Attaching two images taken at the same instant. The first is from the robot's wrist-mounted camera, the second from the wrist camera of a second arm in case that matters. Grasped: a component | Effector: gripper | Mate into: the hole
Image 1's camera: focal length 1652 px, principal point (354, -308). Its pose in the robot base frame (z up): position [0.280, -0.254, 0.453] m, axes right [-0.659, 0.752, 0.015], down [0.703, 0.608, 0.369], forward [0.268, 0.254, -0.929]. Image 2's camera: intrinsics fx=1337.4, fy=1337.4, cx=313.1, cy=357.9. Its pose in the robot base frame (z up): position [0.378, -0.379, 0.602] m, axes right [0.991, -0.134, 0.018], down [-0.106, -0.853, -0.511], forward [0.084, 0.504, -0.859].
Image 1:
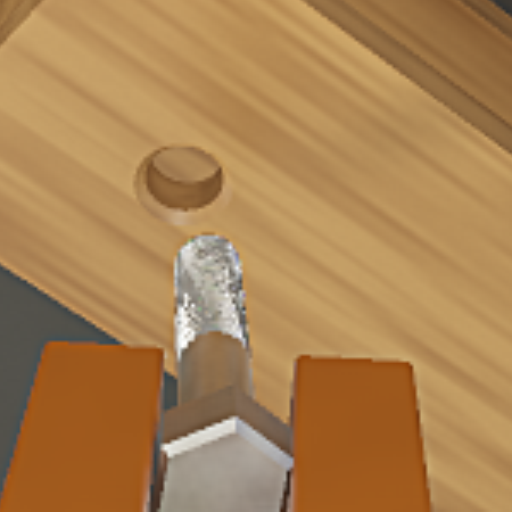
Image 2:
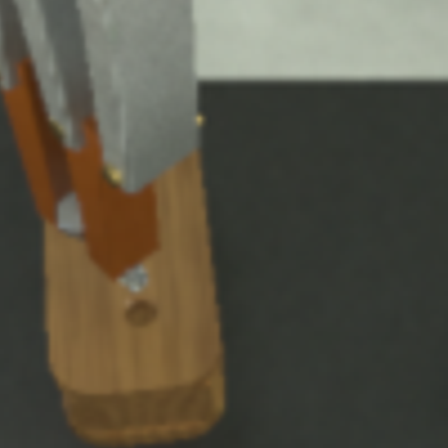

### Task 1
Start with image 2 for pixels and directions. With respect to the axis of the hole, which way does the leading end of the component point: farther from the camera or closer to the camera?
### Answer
farther

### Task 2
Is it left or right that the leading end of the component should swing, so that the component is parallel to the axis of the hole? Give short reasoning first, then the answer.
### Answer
Leading end at (137, 280)
30 mm back along its center line: (87, 223)
If it were straight, that would be at (124, 204)
The difference has a component of 39.2 px left
At about 4.57 px/mm, that's 39.2 / 4.57 = 8.6 mm
Its tail end leans asin(8.6 / 30) = 17° that way, so its leading end points right
So: left

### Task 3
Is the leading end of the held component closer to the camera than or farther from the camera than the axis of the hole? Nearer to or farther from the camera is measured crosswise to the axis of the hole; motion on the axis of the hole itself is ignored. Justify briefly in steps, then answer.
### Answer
Image 2: leading end at (137, 280), hole at (140, 310)
Image 1: leading end at (207, 264), hole at (183, 185)
Let g be the gap along the axis, d the offset away from image 2's camera, and s the offset to the right in image 2
s ≈ 0.4 mm
In image 2 it looks 7.3 mm out along the axis: 0.55 g + 0.84 d = 7.3
In image 1 it looks 3.0 mm across the axis (right is positive): 0.87 d - 0.49 s = 3.0
Solving: g = 7.7 mm, d = 3.7 mm
So: farther
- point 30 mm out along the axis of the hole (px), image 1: (151, 437)
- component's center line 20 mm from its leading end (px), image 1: (214, 375)
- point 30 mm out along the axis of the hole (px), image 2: (128, 238)
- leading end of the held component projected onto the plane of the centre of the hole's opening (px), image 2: (140, 298)
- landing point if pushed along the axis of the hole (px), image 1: (213, 206)

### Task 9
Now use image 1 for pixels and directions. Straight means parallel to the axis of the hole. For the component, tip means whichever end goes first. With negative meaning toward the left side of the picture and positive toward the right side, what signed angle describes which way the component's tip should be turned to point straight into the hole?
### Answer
+4°
